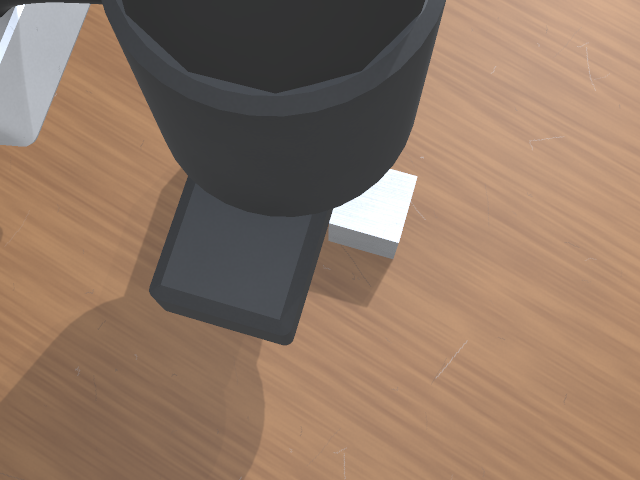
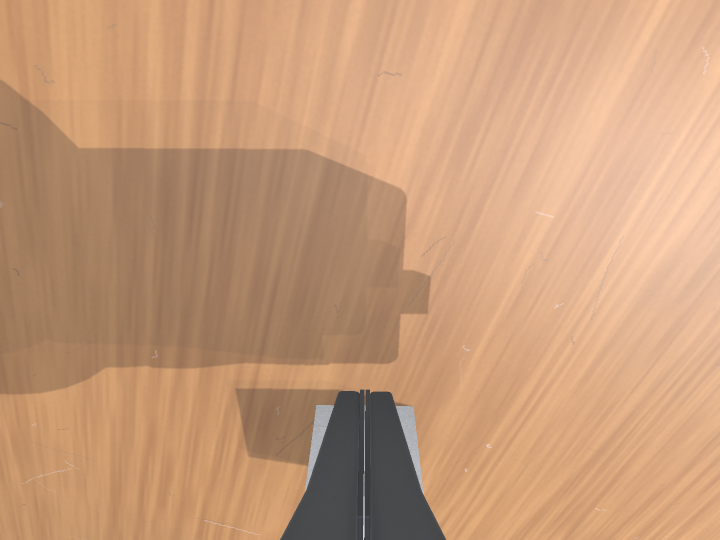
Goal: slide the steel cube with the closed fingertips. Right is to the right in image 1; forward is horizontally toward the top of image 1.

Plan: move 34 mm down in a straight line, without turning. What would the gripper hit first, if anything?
The table
